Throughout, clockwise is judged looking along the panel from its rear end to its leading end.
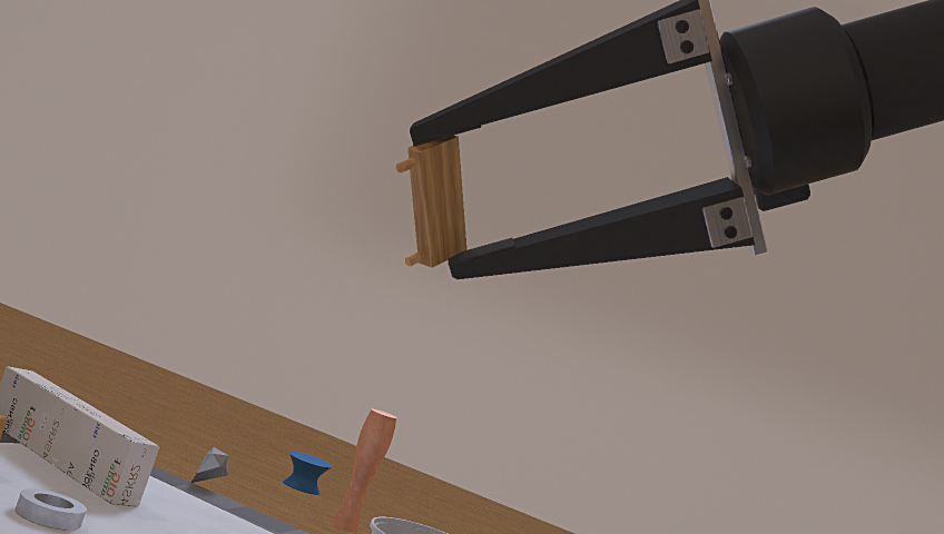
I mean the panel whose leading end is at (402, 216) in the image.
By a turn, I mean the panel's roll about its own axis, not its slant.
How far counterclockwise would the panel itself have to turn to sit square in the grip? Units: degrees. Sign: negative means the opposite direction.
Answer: -16
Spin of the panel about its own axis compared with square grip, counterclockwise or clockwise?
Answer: Counterclockwise
